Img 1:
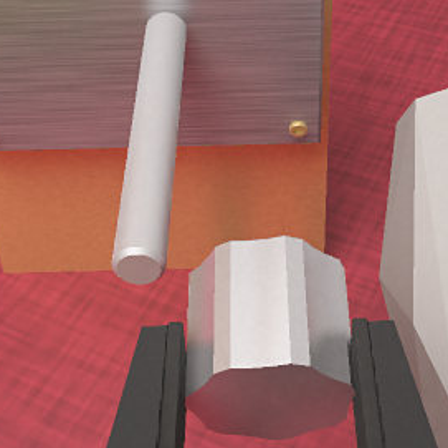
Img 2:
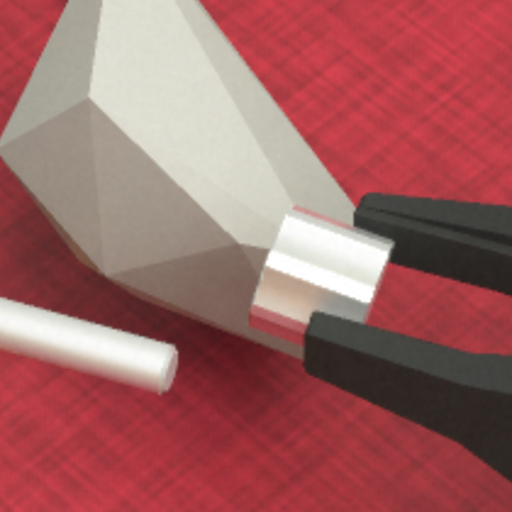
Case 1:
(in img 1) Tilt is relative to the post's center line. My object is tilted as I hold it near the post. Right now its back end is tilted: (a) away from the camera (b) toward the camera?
a
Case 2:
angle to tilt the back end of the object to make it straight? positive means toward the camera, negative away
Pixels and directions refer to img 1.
+9°
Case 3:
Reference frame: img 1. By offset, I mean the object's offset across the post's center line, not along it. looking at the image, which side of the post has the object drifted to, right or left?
right
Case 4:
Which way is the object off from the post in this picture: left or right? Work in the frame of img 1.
right
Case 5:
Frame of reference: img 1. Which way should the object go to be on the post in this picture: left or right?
left
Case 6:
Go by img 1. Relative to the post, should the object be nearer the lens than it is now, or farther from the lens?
Farther
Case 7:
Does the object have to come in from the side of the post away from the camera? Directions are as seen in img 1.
No
